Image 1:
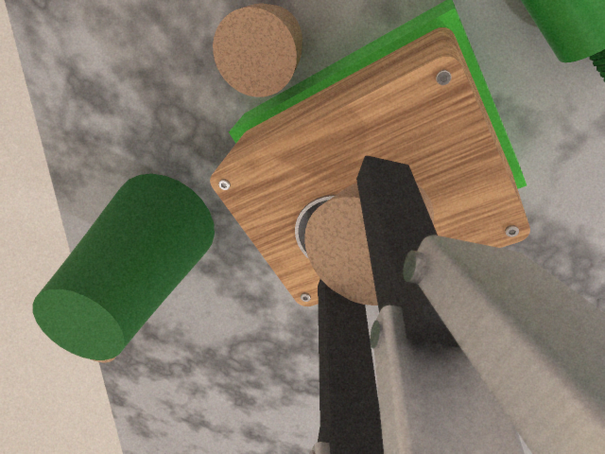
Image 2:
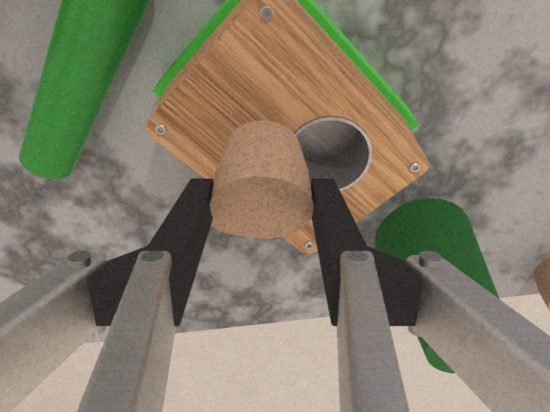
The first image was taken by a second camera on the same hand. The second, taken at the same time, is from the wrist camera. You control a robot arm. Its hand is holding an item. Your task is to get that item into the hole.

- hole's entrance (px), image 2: [328, 157]
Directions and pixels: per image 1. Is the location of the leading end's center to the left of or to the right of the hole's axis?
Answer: right
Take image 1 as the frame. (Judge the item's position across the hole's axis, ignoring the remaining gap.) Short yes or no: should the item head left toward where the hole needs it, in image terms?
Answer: Yes
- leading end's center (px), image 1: [393, 211]
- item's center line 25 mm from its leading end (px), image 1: [361, 249]
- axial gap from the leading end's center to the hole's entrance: 14 mm
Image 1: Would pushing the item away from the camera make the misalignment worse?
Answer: No
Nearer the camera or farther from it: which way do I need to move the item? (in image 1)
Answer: Farther from it.
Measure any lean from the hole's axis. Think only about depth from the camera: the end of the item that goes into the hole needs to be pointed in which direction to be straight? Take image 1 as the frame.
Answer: Toward the camera
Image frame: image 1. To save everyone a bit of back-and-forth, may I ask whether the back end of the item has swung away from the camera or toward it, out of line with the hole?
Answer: Toward
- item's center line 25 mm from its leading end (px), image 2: [262, 204]
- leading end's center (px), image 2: [263, 147]
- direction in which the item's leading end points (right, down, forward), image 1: [0.48, -0.43, 0.76]
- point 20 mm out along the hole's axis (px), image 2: [334, 185]
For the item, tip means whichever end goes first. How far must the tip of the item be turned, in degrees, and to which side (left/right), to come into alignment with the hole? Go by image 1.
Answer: 17 degrees, left
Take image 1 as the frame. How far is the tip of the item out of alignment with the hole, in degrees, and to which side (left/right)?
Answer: 17 degrees, right
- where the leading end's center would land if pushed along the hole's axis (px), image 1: [395, 190]
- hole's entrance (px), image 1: [340, 236]
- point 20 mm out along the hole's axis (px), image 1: [331, 271]
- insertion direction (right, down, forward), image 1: [0.21, -0.55, 0.81]
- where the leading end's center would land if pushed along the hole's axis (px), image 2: [264, 130]
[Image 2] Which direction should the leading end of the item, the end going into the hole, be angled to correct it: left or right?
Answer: left
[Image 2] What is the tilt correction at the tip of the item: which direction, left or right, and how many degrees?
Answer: Left, 2°
